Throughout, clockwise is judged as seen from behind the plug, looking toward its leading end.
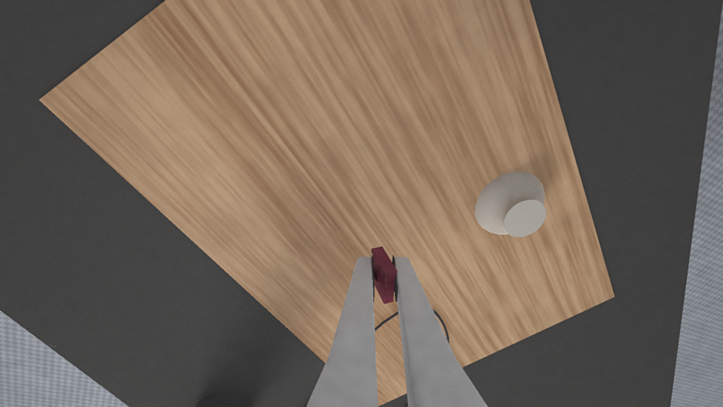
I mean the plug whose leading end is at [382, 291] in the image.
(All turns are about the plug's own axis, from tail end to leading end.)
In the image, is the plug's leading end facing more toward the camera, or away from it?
away
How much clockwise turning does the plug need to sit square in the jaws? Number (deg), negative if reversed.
18
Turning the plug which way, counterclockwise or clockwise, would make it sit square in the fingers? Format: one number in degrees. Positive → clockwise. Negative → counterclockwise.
18
